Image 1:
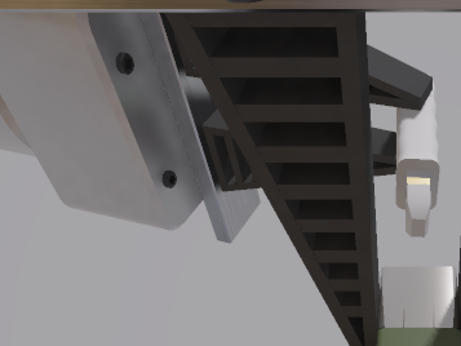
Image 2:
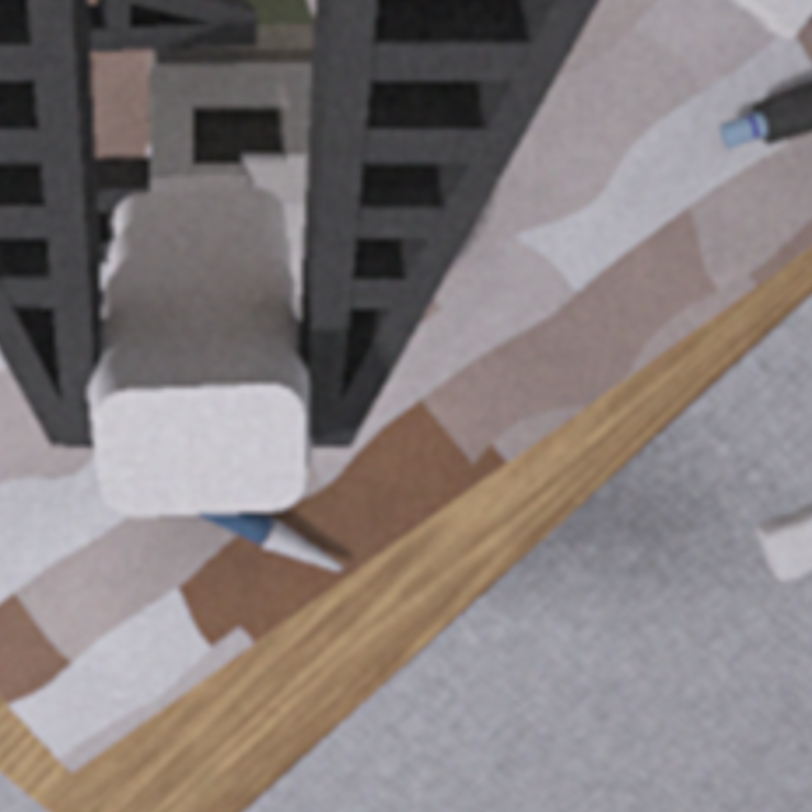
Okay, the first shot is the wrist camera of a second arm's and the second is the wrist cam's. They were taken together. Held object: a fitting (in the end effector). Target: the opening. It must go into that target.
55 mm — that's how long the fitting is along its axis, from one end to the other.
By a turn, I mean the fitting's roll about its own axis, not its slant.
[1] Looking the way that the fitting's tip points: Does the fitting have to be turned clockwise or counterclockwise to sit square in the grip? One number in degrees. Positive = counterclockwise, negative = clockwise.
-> -3
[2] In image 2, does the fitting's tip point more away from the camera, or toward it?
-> away
